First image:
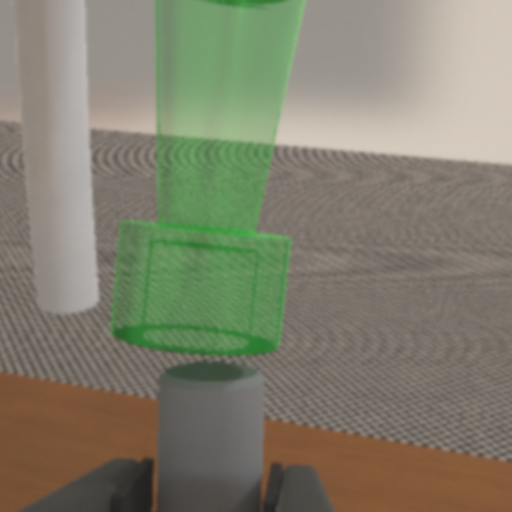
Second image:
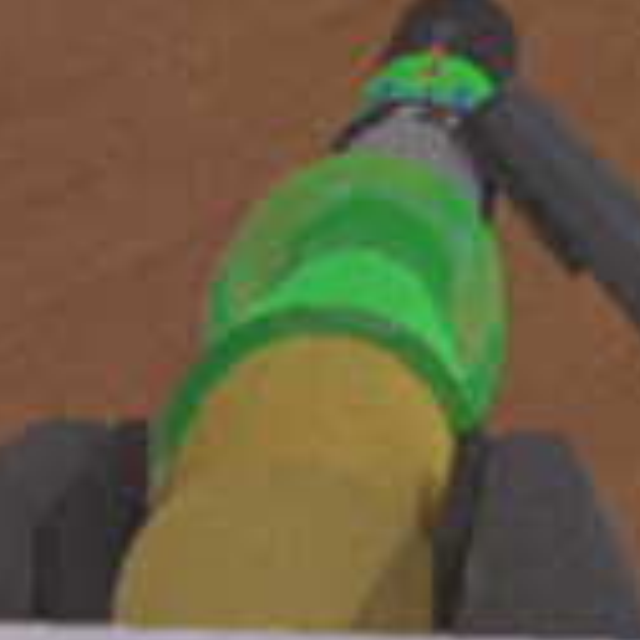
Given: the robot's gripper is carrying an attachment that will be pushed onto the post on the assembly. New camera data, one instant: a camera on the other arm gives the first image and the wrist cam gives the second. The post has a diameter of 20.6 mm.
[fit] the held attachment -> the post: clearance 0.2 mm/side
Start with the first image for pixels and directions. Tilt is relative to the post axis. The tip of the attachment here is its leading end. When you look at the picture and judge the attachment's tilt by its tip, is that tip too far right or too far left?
The tip is too far left.
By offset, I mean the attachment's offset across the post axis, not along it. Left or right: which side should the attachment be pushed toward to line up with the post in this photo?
right
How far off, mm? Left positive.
3.3 mm
